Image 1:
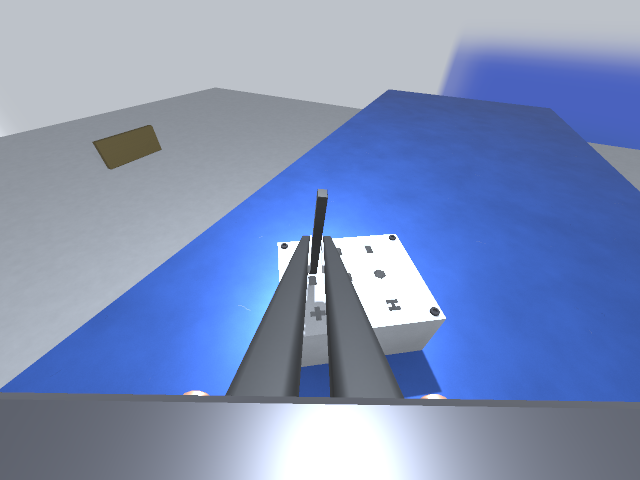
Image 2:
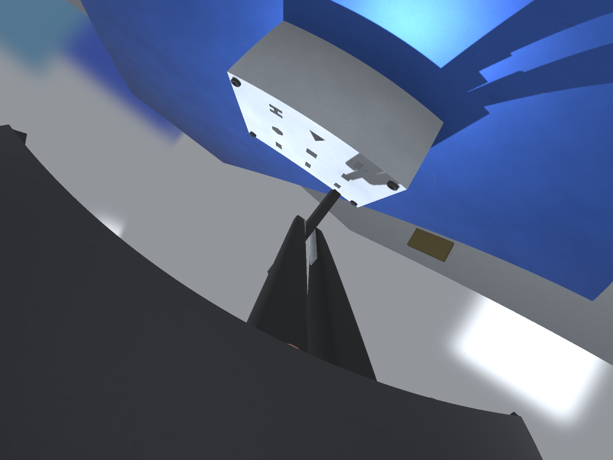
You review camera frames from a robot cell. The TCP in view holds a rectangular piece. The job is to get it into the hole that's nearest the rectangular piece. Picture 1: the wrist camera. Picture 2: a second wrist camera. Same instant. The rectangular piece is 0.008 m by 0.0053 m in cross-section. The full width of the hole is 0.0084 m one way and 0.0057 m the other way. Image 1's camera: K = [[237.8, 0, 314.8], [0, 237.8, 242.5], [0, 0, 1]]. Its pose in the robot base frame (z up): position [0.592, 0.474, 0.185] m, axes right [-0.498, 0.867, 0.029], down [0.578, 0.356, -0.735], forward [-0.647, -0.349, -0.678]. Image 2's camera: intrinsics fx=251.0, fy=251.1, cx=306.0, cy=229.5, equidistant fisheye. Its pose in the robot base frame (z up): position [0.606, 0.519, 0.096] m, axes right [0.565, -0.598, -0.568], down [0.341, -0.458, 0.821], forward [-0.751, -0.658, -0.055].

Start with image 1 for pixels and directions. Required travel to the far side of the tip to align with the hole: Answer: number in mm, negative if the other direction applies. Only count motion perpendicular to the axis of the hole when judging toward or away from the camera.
0
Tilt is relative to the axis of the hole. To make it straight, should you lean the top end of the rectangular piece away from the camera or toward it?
away
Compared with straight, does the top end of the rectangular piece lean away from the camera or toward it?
toward
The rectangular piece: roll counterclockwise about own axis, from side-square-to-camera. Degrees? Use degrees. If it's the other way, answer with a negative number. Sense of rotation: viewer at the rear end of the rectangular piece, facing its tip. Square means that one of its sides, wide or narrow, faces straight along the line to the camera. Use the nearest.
+4
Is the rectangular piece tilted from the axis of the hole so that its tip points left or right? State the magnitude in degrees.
Left, 3°
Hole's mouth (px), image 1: (312, 280)
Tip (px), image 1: (312, 270)
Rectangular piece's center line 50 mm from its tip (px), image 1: (320, 212)
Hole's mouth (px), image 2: (346, 177)
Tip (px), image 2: (335, 192)
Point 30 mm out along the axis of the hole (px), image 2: (318, 217)
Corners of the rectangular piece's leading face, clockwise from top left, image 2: (330, 190), (334, 188), (341, 194), (336, 195)
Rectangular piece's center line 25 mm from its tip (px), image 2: (310, 224)
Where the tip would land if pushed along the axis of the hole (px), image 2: (346, 177)
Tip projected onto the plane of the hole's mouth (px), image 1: (312, 280)
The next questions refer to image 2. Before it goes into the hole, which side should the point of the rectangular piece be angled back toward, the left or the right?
It should be angled back toward the left.
